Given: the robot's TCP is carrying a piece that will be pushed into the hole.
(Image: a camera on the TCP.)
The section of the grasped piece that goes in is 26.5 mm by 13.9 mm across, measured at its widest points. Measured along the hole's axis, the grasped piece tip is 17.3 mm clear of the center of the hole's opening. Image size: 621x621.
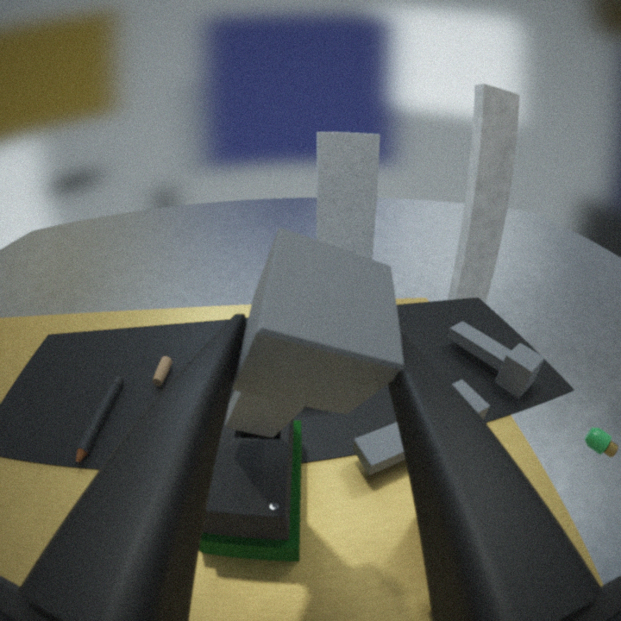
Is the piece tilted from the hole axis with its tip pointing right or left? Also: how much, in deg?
left, 15°
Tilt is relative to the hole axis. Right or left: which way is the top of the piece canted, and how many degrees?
Right, 15 degrees
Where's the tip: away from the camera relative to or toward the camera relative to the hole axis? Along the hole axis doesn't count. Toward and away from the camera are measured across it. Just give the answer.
toward
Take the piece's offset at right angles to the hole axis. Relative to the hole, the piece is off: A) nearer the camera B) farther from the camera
A
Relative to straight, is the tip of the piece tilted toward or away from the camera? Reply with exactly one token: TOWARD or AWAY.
AWAY
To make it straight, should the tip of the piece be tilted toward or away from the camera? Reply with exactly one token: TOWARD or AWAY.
TOWARD
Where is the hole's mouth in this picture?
[258, 428]
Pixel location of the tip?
[250, 421]
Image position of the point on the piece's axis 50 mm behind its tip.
[274, 386]
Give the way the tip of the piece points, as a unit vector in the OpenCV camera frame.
[-0.35, 0.58, 0.74]
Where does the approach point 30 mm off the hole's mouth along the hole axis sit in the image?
[252, 394]
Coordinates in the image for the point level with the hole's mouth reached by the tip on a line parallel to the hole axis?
[254, 439]
